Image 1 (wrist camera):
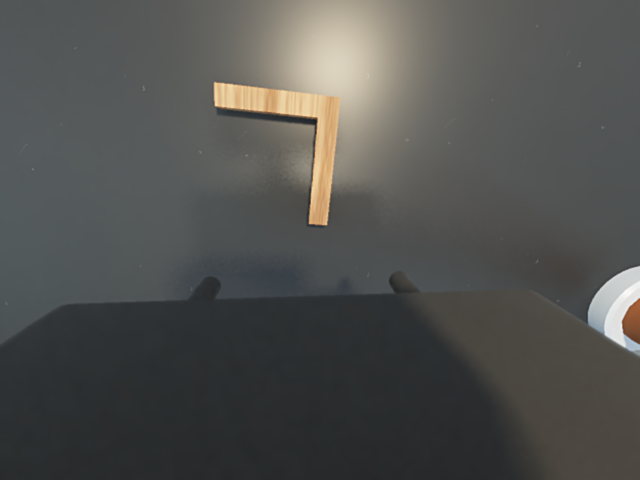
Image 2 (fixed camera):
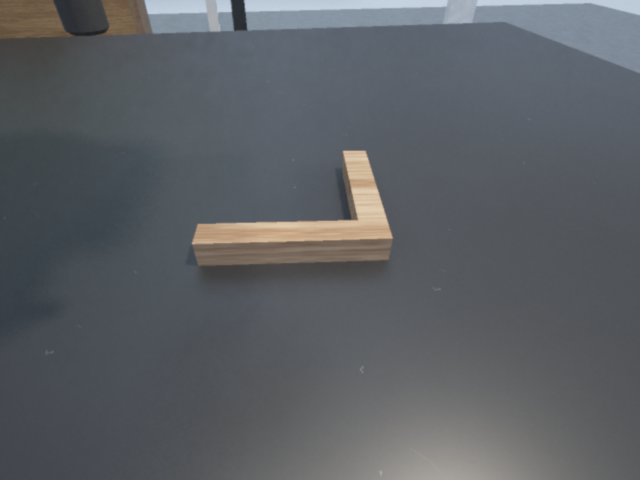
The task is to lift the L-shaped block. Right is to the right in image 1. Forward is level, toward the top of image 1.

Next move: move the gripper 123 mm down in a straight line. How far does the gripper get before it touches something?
About 110 mm
